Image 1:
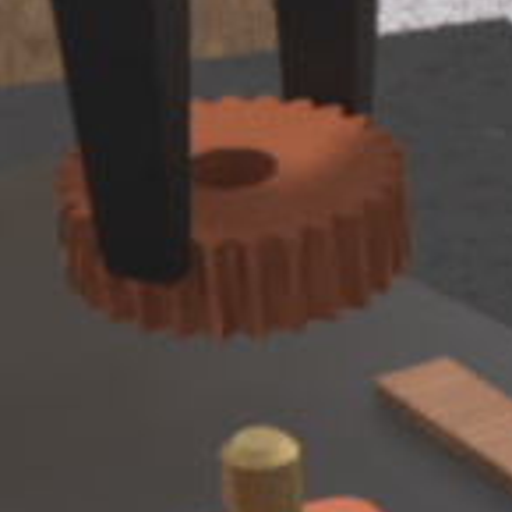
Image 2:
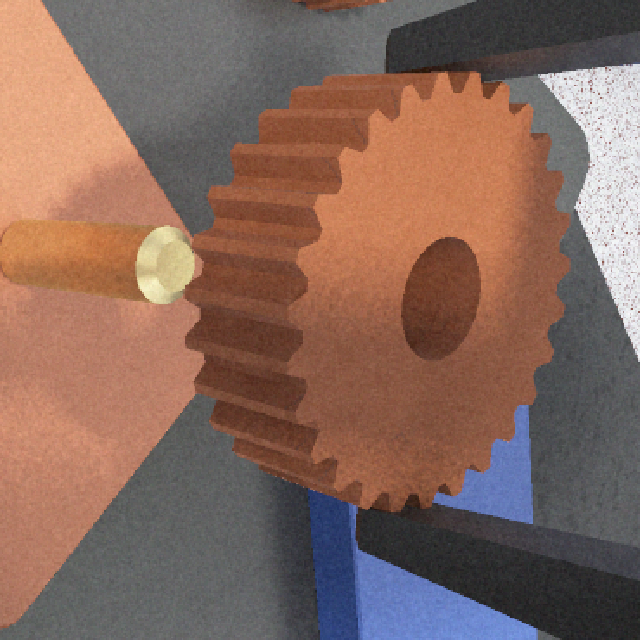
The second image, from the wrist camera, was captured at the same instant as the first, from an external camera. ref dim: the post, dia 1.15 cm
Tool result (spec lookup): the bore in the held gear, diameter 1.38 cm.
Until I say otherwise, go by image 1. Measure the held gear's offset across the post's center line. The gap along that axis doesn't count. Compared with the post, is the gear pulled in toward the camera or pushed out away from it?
Pushed out
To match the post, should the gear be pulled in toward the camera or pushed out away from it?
Pulled in
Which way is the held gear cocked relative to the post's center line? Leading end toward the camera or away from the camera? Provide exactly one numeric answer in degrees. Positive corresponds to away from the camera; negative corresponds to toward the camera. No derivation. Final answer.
3
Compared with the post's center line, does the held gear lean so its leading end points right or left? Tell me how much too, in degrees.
1 degree right
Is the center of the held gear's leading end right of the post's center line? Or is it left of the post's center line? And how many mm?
1 mm left
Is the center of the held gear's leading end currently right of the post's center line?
no
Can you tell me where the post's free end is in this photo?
x=259, y=438
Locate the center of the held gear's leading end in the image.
x=238, y=259
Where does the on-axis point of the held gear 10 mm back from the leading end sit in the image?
x=232, y=195
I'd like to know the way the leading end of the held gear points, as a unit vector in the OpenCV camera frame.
[0.00, 0.81, 0.59]
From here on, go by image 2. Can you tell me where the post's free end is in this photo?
x=175, y=266
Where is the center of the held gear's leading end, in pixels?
x=334, y=281
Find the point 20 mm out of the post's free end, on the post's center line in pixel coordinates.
x=286, y=277
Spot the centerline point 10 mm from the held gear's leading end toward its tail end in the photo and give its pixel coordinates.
x=408, y=293
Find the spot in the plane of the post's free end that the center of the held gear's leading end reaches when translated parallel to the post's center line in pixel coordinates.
x=169, y=265
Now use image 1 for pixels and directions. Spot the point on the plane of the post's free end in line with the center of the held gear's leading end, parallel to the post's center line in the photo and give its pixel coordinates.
x=251, y=436
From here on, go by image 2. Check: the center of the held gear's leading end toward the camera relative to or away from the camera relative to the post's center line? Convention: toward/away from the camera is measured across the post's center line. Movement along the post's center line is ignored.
toward
